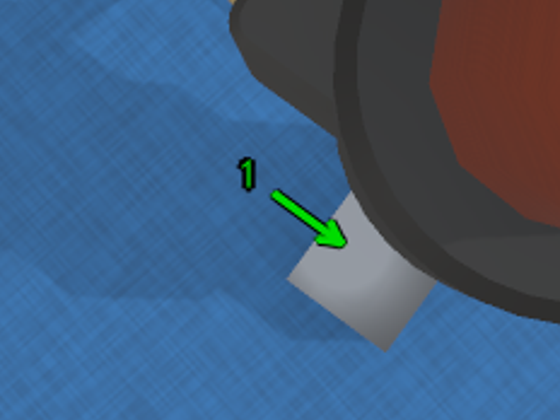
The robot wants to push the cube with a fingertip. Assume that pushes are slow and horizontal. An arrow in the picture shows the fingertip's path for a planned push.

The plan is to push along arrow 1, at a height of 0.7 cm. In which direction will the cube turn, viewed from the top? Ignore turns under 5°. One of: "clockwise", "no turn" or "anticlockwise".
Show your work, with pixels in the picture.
The push goes from (275, 194) to (340, 242).
In the picture, it goes mostly right.
The center of mass is at (370, 264).
The push's line passes through the center of mass.
Pushing right, through the center of mass, slides it with almost no turn.
Answer: no turn
